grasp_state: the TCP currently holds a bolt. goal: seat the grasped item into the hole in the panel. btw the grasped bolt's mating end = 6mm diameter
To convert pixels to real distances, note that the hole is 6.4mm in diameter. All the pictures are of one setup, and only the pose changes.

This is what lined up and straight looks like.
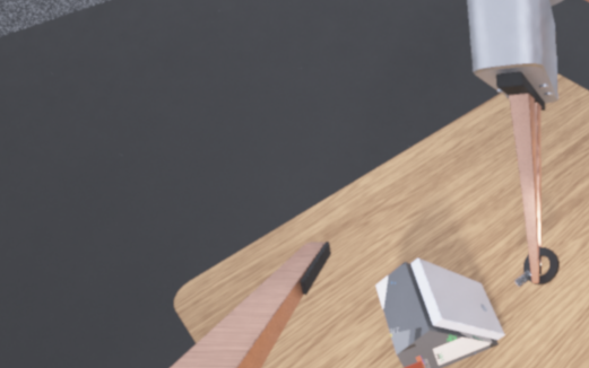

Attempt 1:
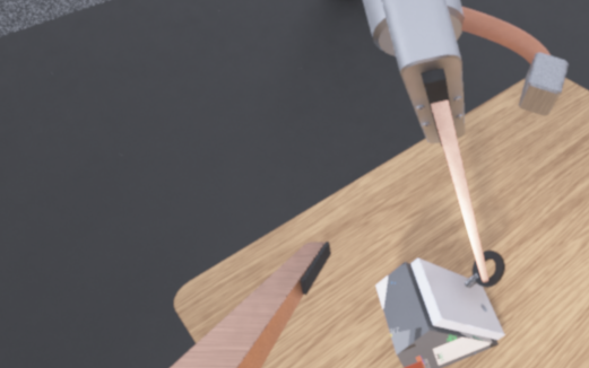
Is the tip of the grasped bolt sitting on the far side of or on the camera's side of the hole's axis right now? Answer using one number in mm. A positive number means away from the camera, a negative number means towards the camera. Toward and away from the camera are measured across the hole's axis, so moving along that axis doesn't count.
-1.3

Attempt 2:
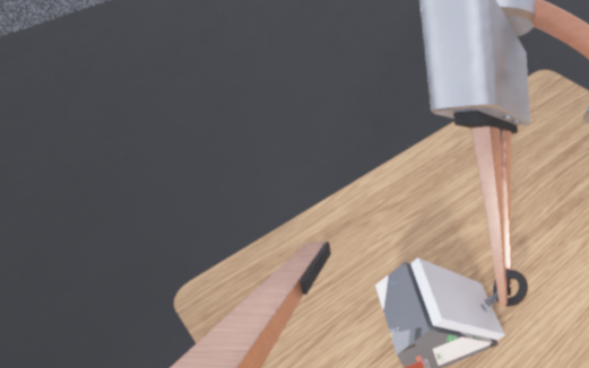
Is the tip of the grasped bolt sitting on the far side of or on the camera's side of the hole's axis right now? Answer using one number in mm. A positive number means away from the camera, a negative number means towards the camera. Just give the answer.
-0.2

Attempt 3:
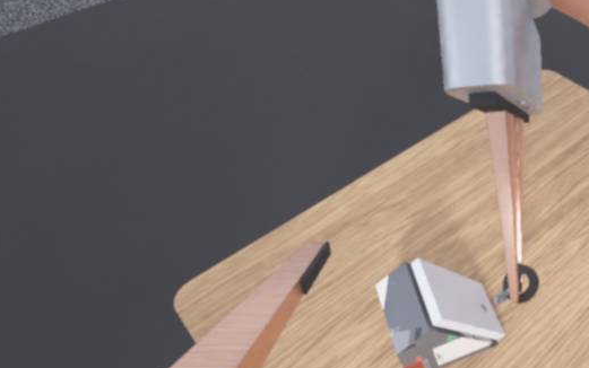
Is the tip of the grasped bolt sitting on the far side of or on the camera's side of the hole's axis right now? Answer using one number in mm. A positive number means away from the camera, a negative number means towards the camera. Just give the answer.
-9.8

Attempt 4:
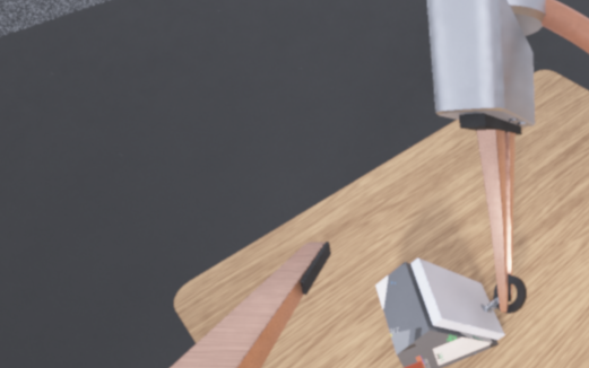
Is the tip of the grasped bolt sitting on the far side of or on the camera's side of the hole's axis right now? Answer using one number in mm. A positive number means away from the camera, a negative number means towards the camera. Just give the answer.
-3.3

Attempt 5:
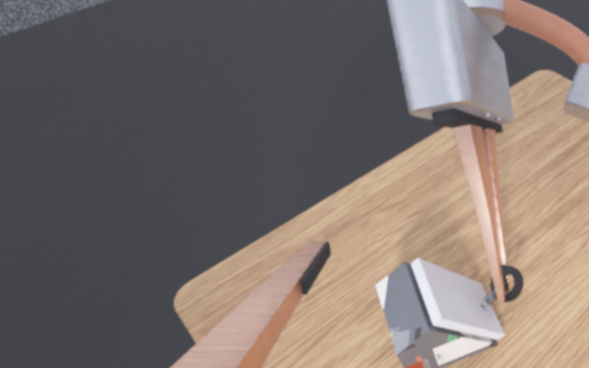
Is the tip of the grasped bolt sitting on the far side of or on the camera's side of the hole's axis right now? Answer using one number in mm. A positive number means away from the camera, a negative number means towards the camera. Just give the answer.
2.9

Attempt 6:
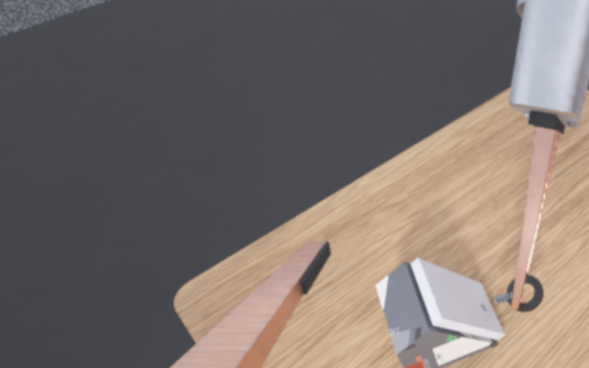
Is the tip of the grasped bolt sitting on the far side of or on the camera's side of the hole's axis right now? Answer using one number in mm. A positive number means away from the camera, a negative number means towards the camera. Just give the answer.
-4.4

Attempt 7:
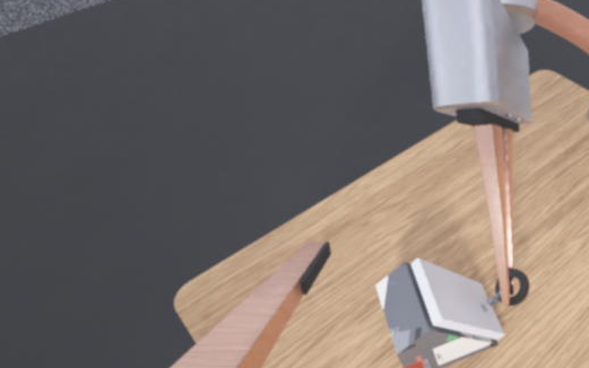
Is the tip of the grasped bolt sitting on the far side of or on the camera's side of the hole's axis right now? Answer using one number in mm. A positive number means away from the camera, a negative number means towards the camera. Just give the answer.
0.0
